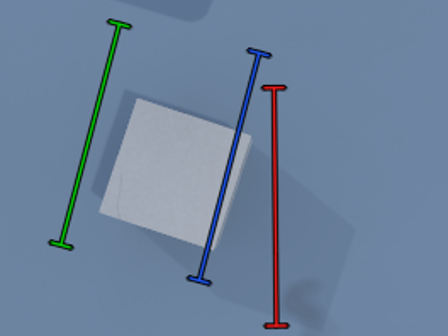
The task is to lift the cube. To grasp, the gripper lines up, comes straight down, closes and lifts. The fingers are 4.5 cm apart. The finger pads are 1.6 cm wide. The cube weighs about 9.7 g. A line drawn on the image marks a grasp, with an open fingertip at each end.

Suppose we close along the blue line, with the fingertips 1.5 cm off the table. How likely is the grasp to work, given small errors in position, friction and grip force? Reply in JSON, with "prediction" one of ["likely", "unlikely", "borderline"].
{"prediction": "likely"}
